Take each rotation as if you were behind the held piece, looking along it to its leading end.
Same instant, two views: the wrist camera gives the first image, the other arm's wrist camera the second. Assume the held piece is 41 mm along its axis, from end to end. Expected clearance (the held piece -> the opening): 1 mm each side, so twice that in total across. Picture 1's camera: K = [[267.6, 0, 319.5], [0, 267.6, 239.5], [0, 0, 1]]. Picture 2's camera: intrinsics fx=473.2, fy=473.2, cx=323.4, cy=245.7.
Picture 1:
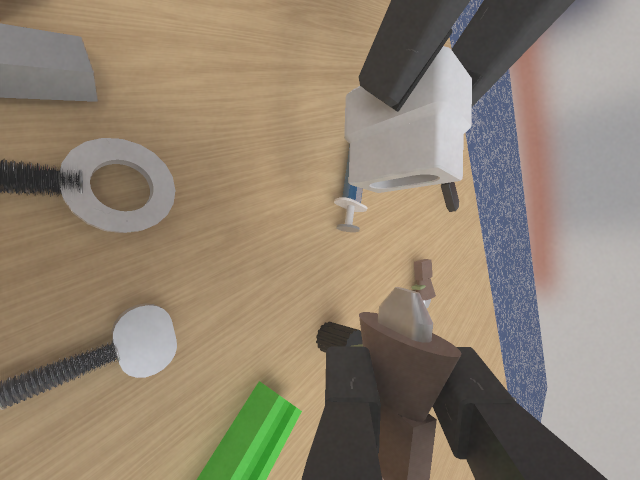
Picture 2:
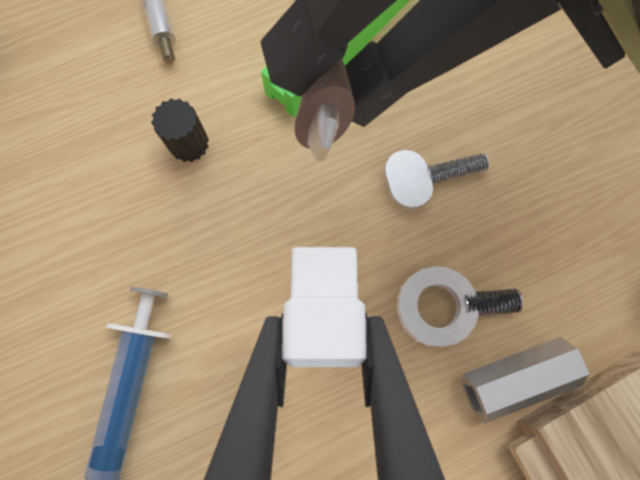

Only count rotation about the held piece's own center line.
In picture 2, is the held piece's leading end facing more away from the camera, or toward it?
toward
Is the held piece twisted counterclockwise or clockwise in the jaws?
clockwise
